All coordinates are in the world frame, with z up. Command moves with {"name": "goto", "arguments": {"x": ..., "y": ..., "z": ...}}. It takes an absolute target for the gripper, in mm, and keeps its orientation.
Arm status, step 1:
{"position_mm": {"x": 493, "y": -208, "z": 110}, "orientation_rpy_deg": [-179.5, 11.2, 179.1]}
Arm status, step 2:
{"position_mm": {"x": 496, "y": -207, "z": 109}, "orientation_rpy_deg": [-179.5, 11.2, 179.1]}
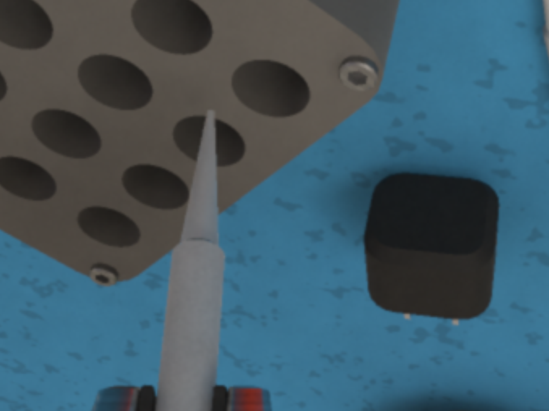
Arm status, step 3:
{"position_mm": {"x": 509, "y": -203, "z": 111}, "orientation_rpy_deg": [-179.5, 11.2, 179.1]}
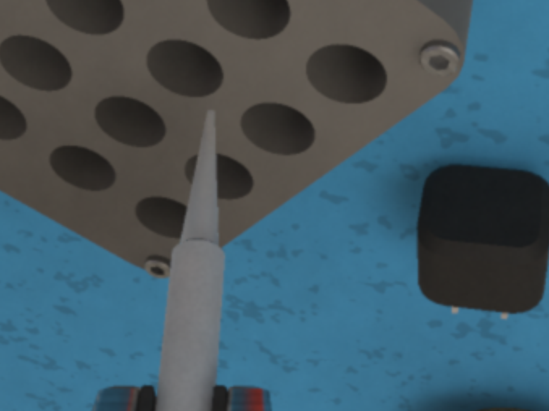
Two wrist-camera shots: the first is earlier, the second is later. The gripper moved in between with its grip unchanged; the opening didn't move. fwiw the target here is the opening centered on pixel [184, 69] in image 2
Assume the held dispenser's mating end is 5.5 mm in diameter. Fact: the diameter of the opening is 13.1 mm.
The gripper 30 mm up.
{"name": "goto", "arguments": {"x": 509, "y": -203, "z": 141}}
